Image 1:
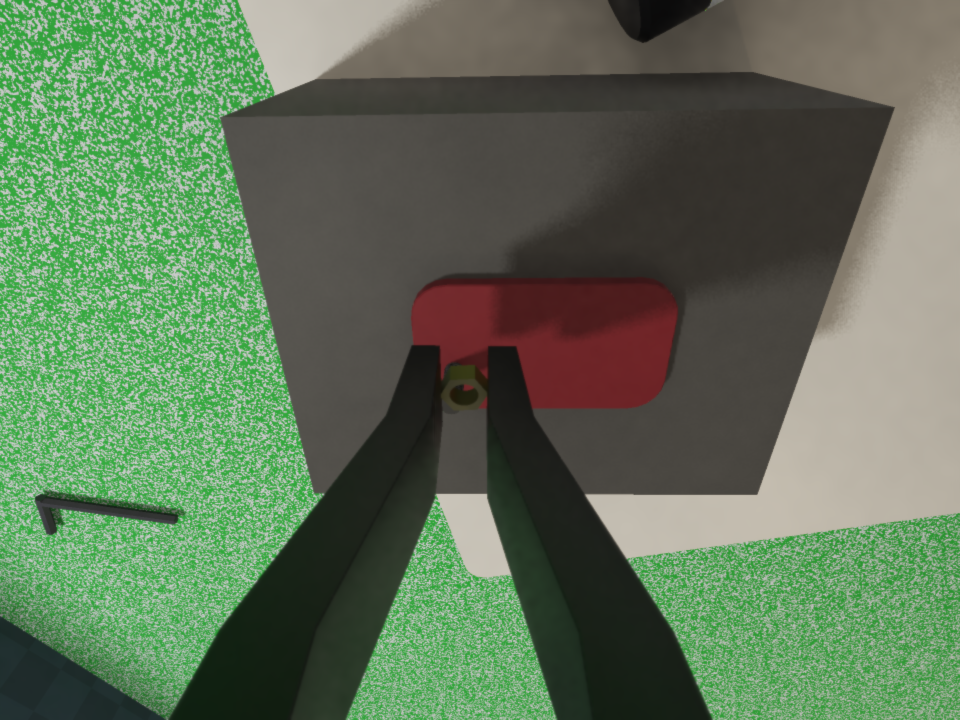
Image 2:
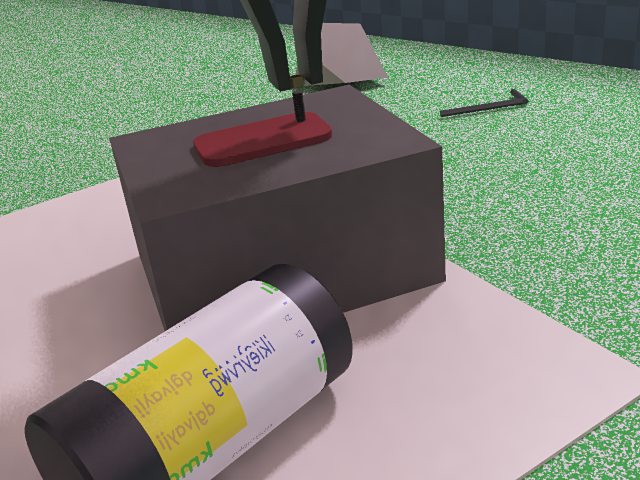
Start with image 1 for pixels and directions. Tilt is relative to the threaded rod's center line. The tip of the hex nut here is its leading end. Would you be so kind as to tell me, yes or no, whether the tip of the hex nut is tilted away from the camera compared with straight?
No
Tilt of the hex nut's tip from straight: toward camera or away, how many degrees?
Toward, 7°
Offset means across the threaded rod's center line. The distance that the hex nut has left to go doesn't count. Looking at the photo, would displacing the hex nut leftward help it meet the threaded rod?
Yes
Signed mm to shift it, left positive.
2.7 mm
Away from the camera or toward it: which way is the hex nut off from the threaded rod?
toward
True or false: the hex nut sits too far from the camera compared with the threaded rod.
False
